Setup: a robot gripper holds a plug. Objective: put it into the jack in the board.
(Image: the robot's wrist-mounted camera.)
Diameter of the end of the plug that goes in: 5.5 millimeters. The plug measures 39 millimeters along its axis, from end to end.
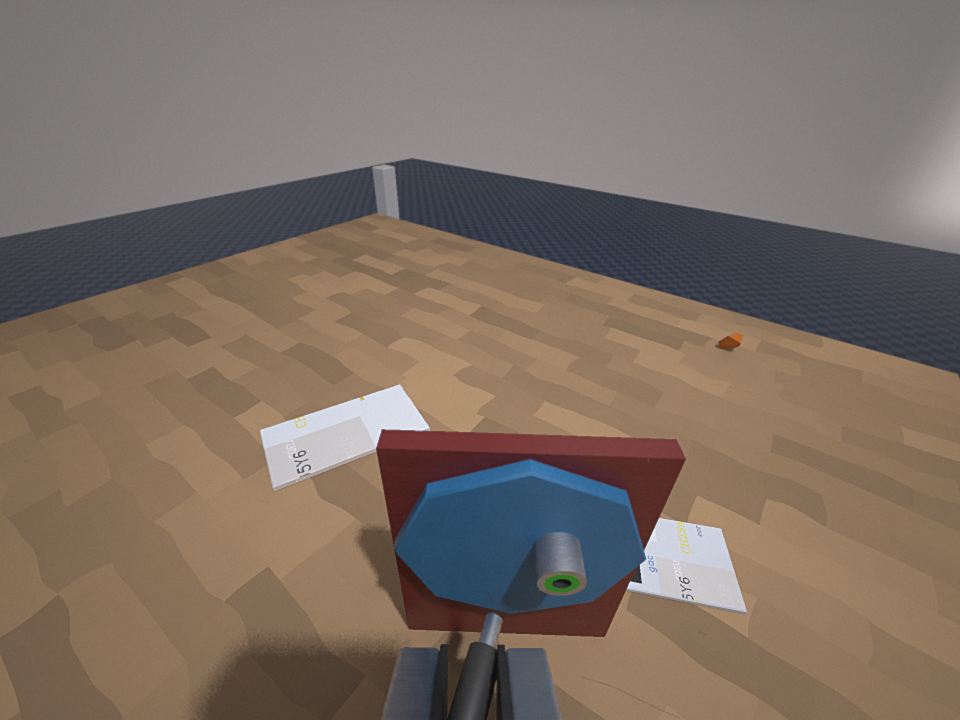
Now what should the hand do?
Tilt the plug's back end 15 deg right and 7 deg away from the camera, pivoting on its tip. Shift the plug 21 mm right and 19 mm toward the camera. Then push it straight in.
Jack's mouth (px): [561, 583]
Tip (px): [495, 616]
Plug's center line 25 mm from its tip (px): [470, 706]
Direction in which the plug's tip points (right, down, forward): [0.30, -0.48, 0.83]
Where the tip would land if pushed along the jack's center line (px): [495, 613]
